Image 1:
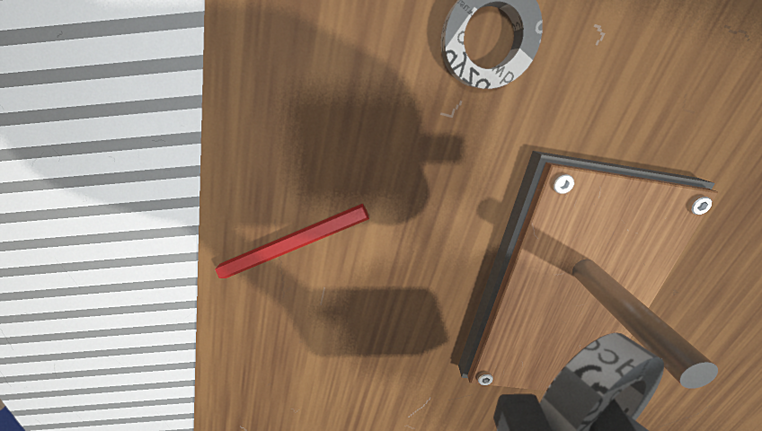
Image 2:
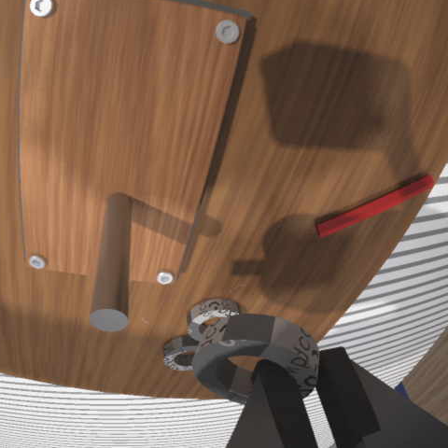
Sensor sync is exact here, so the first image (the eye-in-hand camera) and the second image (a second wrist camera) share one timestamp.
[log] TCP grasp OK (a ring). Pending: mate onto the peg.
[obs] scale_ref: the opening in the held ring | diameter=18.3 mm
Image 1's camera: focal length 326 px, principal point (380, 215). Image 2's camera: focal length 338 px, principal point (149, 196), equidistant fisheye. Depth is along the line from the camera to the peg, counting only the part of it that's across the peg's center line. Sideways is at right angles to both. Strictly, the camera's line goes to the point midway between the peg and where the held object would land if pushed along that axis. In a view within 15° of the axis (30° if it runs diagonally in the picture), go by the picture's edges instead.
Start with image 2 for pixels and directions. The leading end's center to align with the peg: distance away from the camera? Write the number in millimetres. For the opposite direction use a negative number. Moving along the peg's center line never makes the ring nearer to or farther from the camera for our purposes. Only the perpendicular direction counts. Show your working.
Image 2: leading end at (259, 352), peg at (108, 320)
Image 1: leading end at (581, 386), peg at (698, 375)
Let g be the gap along the axis, d the offset away from image 2's camera, and s the offset to the right in image 2
s ≈ 34.6 mm
In image 2 it looks 6.7 mm out along the axis: 0.81 g + 0.57 d - 0.16 s = 6.7
In image 1 it looks -8.4 mm out along the axis: 0.88 g - 0.36 d - 0.31 s = -8.4
Solving: g = 7.2 mm, d = 11.2 mm
=> -11.2

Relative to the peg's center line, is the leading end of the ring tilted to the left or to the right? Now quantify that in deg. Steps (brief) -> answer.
Leading end at (259, 352)
10 mm back along its center line: (250, 387)
If it were straight, that would be at (268, 388)
The difference has a component of 17.8 px to the left
At about 4.36 px/mm, that's 17.8 / 4.36 = 4.1 mm
Its back end leans asin(4.1 / 10) = 24° that way, so its leading end points to the right
=> 24° right

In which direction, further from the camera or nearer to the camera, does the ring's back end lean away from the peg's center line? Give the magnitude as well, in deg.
5° nearer

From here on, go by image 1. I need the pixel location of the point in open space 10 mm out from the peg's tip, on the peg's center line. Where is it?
(739, 413)

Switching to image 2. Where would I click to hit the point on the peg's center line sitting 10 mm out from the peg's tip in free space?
(105, 357)

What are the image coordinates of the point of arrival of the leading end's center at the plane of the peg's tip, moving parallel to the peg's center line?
(252, 329)

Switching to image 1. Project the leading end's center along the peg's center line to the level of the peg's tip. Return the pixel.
(564, 360)

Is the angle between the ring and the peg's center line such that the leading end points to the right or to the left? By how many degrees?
17° left

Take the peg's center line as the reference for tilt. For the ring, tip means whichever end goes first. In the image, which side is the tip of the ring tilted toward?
Left
